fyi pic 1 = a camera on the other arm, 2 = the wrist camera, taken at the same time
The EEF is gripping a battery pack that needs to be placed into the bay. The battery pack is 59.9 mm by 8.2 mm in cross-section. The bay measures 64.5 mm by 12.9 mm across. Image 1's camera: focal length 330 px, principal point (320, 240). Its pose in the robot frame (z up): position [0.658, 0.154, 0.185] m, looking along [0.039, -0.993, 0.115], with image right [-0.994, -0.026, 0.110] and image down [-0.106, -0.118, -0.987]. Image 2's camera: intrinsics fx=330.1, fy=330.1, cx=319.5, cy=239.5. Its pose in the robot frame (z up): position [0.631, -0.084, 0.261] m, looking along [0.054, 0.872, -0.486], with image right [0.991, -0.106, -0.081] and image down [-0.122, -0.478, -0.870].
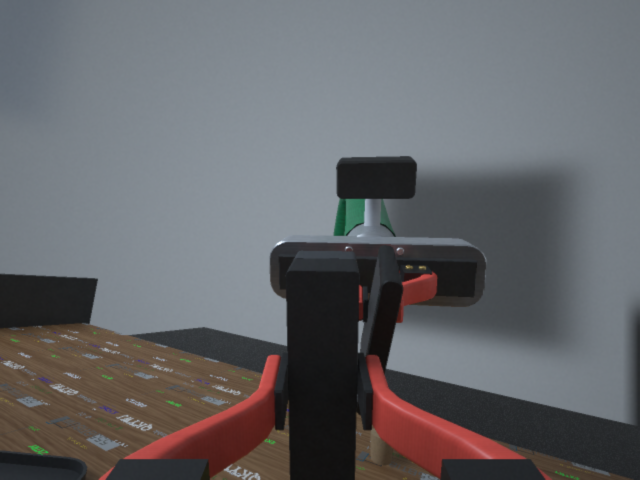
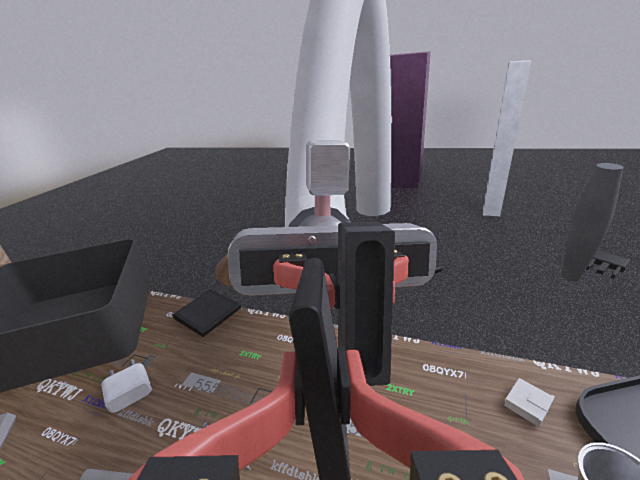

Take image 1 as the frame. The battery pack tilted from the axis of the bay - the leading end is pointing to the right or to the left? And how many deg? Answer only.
Left, 5.8 degrees
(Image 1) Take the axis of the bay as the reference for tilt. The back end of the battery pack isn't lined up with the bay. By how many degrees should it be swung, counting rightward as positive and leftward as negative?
-5.8°
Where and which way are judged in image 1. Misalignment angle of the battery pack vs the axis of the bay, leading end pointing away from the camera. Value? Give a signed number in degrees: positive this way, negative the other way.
1.3
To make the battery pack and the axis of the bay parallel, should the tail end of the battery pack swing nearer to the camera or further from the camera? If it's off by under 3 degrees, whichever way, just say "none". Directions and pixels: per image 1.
none
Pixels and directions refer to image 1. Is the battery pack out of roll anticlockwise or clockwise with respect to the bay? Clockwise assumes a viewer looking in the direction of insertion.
Anticlockwise
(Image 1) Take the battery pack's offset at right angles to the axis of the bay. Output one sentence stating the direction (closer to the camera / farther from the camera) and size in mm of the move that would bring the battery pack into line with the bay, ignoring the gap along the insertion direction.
Move it 5.8 mm closer to the camera.
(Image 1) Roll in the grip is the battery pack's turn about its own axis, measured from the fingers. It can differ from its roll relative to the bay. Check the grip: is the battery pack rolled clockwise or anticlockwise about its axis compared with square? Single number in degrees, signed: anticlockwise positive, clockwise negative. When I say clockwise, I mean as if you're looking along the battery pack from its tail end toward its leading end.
8.7
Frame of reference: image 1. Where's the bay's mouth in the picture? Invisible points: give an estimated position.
(325, 344)
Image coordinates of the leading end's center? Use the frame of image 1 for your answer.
(378, 353)
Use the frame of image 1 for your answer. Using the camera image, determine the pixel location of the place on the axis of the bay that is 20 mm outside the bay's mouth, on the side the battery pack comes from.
(327, 321)
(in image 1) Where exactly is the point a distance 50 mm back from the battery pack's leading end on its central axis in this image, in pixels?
(377, 301)
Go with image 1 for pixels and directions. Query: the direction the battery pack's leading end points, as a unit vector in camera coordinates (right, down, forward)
[-0.16, 0.22, -0.96]
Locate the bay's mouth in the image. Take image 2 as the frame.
(369, 312)
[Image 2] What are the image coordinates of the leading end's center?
(324, 324)
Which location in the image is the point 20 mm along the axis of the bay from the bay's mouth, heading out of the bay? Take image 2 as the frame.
(381, 333)
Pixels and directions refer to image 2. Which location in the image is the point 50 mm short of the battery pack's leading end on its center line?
(322, 398)
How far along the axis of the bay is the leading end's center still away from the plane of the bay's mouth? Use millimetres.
1.7 mm
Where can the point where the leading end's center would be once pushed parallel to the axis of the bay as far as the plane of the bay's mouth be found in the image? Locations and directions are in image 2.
(323, 323)
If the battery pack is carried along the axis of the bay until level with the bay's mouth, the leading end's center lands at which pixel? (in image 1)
(378, 355)
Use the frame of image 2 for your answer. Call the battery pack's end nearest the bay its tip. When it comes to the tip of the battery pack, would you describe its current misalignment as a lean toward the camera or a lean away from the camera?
Away
